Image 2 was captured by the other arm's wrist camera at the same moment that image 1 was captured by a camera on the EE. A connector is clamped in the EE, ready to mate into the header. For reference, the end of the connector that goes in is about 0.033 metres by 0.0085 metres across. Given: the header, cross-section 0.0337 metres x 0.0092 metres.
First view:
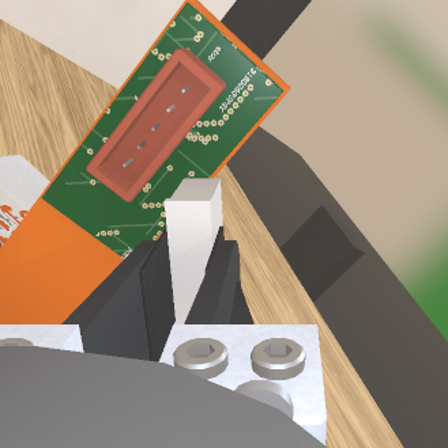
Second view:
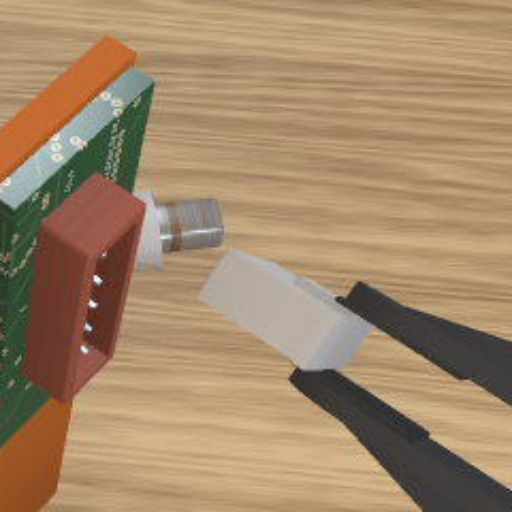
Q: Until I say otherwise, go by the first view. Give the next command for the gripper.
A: Twist the connector 42° clockwise, as seen from its tail end. Move the connector 13 mm left and 26 mm toward the top of the picture. Then guide it straight in.
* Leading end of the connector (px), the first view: x=206, y=244
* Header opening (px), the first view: x=151, y=130
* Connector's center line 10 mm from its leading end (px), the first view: x=200, y=260
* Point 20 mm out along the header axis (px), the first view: x=128, y=147
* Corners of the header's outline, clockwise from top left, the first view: x=179, y=61, x=210, y=89, x=126, y=193, x=95, y=169
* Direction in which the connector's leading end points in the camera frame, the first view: [0.00, -0.39, 0.92]
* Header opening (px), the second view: x=103, y=312
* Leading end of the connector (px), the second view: x=237, y=278
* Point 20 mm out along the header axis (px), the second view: x=210, y=387
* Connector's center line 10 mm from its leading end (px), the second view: x=288, y=311
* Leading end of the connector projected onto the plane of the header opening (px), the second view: x=196, y=251
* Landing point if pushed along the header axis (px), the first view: x=211, y=232
